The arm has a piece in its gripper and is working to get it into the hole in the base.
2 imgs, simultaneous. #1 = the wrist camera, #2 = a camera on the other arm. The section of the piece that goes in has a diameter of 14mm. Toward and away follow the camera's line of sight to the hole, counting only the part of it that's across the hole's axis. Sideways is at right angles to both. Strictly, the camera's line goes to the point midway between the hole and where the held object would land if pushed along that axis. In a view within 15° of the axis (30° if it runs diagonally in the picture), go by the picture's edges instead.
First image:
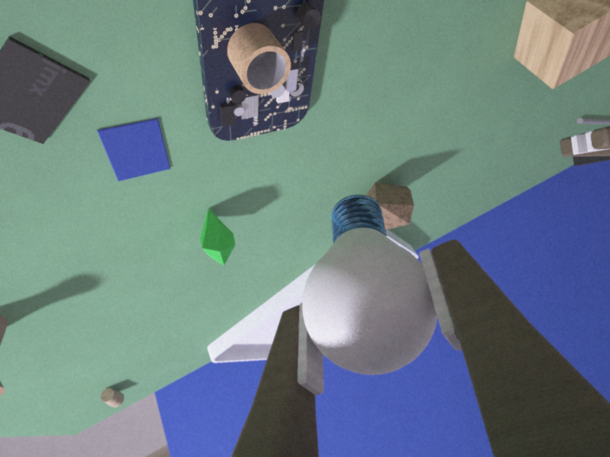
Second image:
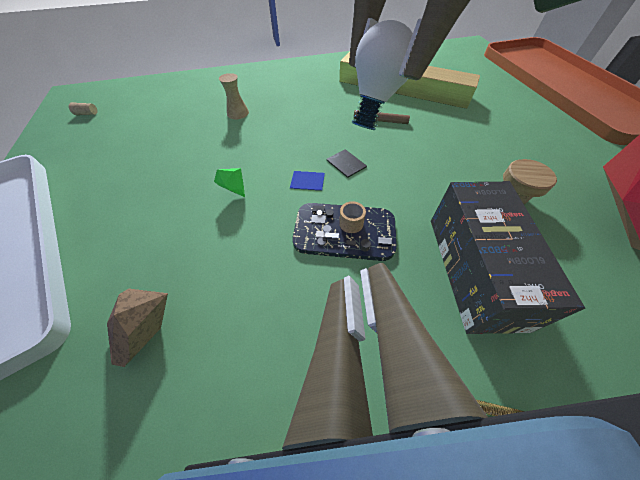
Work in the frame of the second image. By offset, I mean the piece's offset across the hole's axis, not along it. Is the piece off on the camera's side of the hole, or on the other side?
the other side

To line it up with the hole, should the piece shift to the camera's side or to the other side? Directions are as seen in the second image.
the camera's side

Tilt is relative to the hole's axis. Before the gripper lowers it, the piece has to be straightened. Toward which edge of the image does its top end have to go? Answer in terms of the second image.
Left

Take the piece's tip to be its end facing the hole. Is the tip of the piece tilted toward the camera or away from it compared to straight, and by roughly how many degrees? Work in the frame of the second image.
Toward the camera, 28°

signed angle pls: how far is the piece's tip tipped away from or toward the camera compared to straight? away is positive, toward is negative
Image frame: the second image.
-28°
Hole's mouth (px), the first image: (266, 71)
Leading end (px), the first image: (356, 213)
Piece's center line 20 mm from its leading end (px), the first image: (363, 266)
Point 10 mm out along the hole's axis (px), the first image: (277, 87)
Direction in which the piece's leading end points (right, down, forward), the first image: [0.01, -0.66, 0.75]
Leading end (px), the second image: (363, 126)
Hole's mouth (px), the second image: (353, 210)
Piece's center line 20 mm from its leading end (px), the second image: (377, 84)
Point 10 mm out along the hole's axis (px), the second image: (354, 201)
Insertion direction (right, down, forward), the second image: [0.01, 0.57, 0.82]
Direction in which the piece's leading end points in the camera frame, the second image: [-0.26, 0.84, 0.48]
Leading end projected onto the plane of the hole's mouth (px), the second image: (352, 210)
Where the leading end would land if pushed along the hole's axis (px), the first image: (264, 72)

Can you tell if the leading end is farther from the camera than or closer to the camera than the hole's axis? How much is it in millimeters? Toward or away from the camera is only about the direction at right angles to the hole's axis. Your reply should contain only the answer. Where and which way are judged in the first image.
0 mm

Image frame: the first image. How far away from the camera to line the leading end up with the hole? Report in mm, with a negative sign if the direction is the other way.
0
